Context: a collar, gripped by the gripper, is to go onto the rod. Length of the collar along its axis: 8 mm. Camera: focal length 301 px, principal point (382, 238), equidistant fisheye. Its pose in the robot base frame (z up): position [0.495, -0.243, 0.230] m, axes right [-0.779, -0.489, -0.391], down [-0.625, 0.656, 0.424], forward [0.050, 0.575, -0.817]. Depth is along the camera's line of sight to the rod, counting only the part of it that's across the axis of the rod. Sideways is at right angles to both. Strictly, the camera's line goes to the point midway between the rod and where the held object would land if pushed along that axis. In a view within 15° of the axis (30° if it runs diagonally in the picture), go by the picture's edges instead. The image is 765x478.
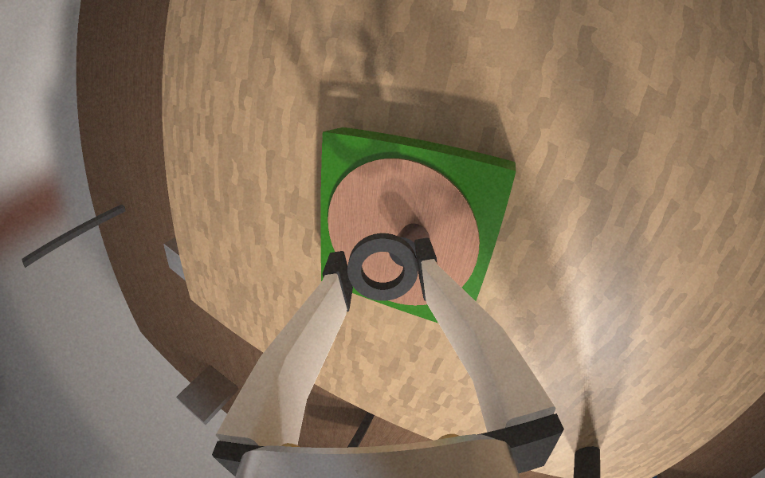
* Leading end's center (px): (382, 264)
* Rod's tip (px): (404, 252)
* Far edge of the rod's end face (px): (396, 263)
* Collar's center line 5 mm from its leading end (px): (382, 268)
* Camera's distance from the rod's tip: 20.7 cm
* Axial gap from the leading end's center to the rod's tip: 33.7 mm
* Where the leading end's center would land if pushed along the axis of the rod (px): (402, 239)
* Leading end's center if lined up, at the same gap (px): (385, 278)
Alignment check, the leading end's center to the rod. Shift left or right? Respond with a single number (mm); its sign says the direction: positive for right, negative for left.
+6.3
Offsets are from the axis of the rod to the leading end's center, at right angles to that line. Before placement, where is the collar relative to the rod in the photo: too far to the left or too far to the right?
It's too far to the left.
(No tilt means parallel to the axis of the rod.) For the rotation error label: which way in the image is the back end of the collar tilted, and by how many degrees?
Right, 17°
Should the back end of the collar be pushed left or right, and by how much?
Left, 17°
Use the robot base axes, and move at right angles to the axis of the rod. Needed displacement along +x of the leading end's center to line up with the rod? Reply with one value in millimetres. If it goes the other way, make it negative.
-6.5
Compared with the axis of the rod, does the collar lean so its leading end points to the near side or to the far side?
Far side
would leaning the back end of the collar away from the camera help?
yes
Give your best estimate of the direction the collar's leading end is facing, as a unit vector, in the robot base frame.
[0.28, 0.28, -0.92]
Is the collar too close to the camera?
Yes.
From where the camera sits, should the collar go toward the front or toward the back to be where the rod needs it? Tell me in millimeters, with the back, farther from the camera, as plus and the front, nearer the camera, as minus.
+7.5 mm
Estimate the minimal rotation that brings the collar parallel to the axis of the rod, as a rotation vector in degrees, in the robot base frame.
[-16, 17, 0]
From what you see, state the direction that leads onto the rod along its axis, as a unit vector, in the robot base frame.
[0.00, 0.00, -1.00]
